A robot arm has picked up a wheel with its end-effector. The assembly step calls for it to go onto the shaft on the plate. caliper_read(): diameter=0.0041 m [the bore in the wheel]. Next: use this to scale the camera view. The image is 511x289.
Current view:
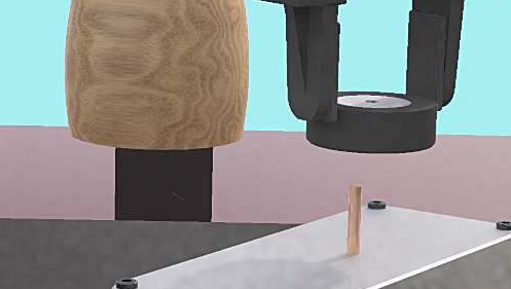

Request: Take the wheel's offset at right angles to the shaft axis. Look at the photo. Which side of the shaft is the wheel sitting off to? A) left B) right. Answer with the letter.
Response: B
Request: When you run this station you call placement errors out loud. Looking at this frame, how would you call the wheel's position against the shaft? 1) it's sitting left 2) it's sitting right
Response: 2
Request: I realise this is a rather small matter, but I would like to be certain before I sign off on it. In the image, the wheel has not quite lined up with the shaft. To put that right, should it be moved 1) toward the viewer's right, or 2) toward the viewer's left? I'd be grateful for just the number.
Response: 2
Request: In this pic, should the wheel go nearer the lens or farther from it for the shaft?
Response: Nearer
